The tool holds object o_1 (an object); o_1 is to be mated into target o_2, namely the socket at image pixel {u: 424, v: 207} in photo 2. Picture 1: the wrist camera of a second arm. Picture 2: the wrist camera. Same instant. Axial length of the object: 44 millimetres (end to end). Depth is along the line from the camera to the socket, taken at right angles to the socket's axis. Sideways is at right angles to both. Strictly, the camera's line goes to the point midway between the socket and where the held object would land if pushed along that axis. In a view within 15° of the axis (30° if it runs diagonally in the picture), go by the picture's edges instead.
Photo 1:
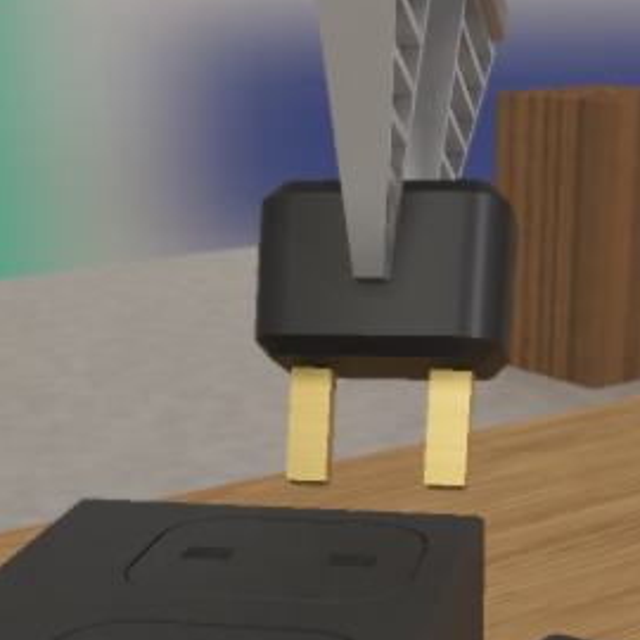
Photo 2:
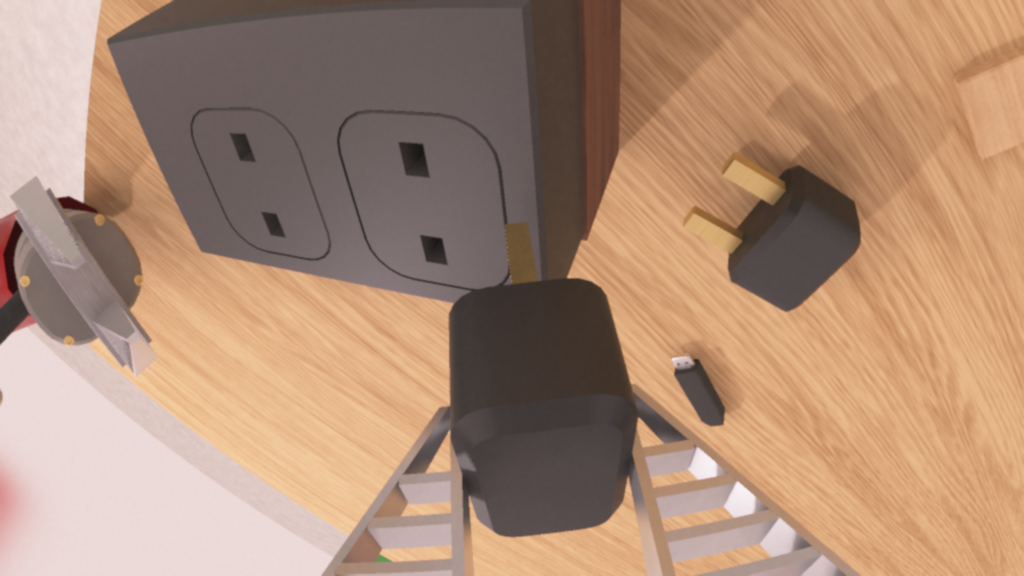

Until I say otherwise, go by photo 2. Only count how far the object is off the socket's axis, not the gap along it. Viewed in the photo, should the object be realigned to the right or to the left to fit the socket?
Left
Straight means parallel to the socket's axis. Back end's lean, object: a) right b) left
a
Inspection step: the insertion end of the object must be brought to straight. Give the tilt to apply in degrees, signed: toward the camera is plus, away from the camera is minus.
12°
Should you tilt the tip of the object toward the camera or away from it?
toward
